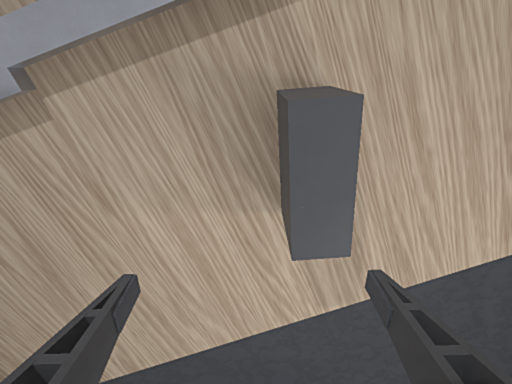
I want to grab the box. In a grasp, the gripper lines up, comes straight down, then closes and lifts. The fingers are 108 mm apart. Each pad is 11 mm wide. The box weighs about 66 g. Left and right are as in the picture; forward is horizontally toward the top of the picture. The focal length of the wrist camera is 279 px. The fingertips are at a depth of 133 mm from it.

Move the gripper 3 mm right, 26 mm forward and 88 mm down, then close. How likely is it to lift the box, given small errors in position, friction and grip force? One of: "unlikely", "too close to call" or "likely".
unlikely
